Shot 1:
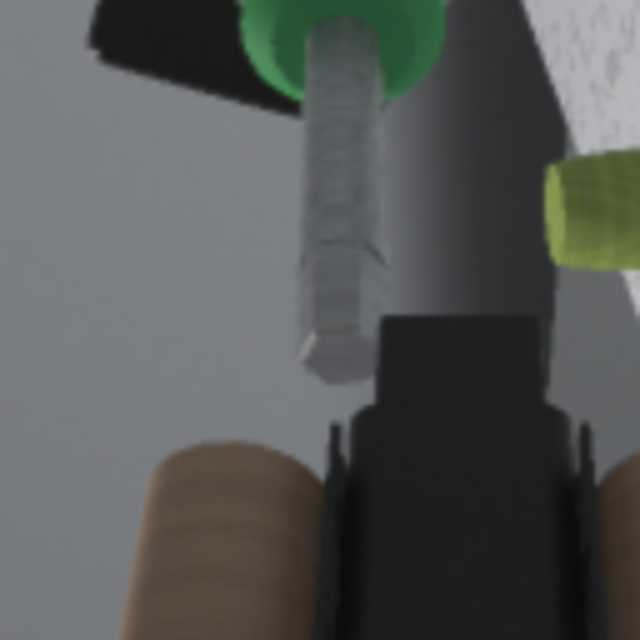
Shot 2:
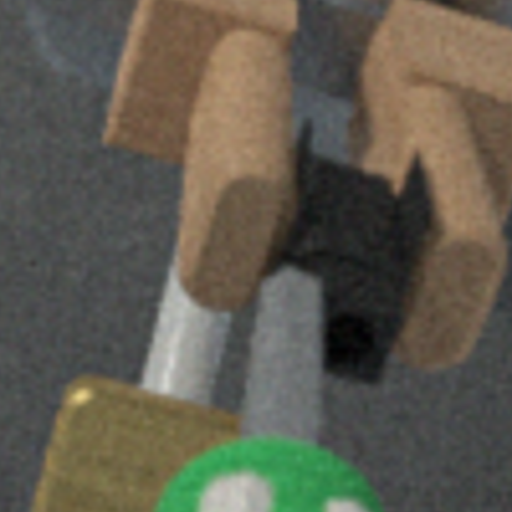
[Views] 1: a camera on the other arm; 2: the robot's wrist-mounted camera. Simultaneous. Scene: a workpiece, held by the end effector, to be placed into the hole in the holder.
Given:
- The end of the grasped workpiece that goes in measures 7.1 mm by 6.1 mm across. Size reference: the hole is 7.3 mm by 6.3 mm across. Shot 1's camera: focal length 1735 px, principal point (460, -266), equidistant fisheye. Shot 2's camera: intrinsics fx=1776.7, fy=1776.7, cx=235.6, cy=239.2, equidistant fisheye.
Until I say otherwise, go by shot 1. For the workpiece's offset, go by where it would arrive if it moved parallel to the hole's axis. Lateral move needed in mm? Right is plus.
8.4 mm
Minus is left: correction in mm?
8.4 mm
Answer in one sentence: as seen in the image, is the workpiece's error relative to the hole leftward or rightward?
Its error is leftward.
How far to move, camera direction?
7.4 mm toward the camera.
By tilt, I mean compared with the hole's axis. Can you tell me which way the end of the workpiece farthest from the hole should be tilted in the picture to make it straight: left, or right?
Right
